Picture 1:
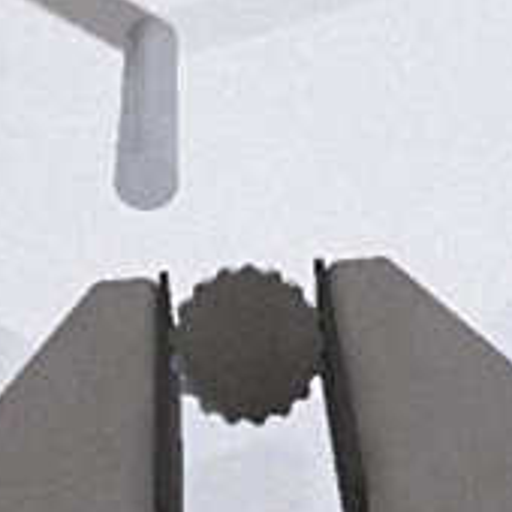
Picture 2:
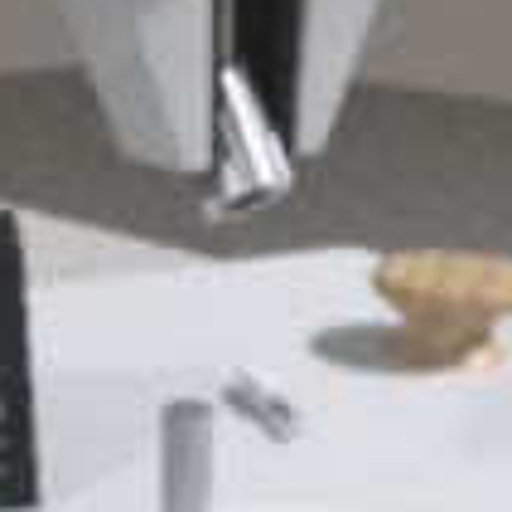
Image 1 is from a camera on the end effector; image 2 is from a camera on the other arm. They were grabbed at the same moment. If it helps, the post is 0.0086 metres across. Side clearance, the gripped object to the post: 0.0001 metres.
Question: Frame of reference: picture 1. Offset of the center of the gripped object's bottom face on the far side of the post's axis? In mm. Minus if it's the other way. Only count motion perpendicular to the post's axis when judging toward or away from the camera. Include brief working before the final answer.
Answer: Picture 1: leading end at (248, 330), post at (146, 182)
Picture 2: leading end at (246, 200), post at (186, 409)
Let g be the gap along the axis, d the offset away from picture 1's camera, and s the offset to the right in picture 1
s ≈ 11.6 mm
In picture 1 it looks 15.5 mm out along the axis: 0.52 g + 0.85 d - 0.06 s = 15.5
In picture 2 it looks 31.9 mm out along the axis: 0.94 g - 0.29 d + 0.2 s = 31.9
Solving: g = 31.4 mm, d = -0.2 mm
=> -0.2
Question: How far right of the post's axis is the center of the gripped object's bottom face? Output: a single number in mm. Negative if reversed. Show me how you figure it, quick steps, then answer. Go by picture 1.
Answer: Leading end at (248, 330), post at (146, 182)
Gap along the axis ≈ 31.5 mm
Pushed straight on, it lands at (234, 178)
Its miss has a component of 88.5 px right
Scale that way ≈ 7.65 px/mm
Offset = 88.5 / 7.65 = 11.6 mm
=> +11.6
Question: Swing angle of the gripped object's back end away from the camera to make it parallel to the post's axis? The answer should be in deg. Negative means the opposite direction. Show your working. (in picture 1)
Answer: If it were straight, the gripped object would be seen about 38° from end-on
It's seen about 4° from end-on
Its back end leans 38 - 4 = 34° toward the camera, so its leading end points away from the camera
=> +34
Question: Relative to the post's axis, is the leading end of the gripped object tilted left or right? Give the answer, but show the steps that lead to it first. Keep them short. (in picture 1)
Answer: Leading end at (248, 330)
10 mm back along its center line: (247, 337)
If it were straight, that would be at (253, 393)
The difference has a component of 5.1 px left
At about 10.0 px/mm, that's 5.1 / 10.0 = 0.5 mm
Its back end leans asin(0.5 / 10) = 3° that way, so its leading end points right
=> right
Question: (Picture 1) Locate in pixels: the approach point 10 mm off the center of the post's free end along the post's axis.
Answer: (144, 225)
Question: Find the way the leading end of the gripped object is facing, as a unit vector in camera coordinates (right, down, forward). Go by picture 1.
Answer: [0.02, 0.13, 0.99]
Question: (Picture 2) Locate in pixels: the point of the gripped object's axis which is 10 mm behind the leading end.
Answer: (224, 138)
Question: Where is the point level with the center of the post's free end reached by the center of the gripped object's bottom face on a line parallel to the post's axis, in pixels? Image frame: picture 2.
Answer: (241, 394)
